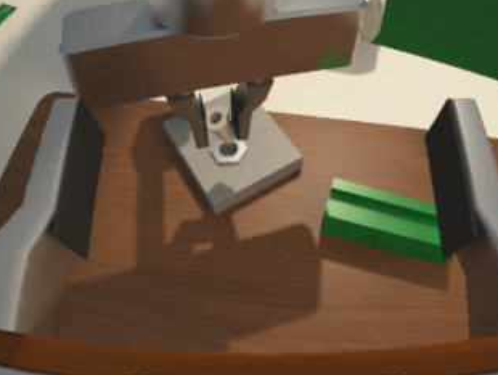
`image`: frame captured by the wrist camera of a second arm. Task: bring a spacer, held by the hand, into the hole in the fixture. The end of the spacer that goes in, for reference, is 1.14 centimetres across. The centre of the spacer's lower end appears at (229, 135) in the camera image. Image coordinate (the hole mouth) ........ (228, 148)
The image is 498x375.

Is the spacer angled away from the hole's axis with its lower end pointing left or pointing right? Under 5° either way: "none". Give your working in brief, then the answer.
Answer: Lower end at (229, 135)
10 mm back along its center line: (222, 126)
If it were straight, that would be at (227, 124)
The difference has a component of 5.7 px left
At about 1.8 px/mm, that's 5.7 / 1.8 = 3.2 mm
Its tail end leans asin(3.2 / 10) = 19° that way, so its lower end points right
Answer: Right
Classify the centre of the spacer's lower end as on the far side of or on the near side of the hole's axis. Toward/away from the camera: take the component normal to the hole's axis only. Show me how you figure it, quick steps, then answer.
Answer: Lower end at (229, 135), hole at (228, 148)
Gap along the axis ≈ 28.7 mm
Pushed straight in, it lands at (233, 162)
Its miss has a component of 15.0 px to the near side
Scale that way ≈ 1.31 px/mm
Offset = 15.0 / 1.31 = 11.5 mm
Answer: Near side
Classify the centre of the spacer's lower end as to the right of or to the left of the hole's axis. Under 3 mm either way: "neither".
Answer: neither
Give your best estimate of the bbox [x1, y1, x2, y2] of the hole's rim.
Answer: [219, 140, 237, 155]
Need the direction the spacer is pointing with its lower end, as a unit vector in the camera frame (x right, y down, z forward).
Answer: [0.33, 0.47, 0.82]
